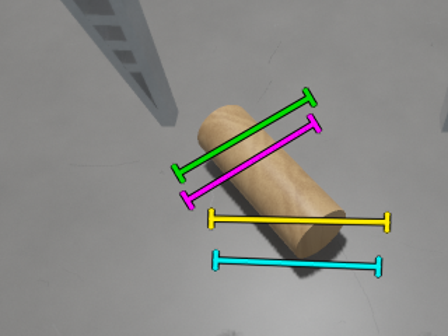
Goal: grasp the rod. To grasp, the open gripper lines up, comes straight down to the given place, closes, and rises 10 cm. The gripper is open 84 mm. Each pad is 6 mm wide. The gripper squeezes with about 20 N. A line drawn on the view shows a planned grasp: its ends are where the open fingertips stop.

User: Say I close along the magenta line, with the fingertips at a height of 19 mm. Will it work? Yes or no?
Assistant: Yes
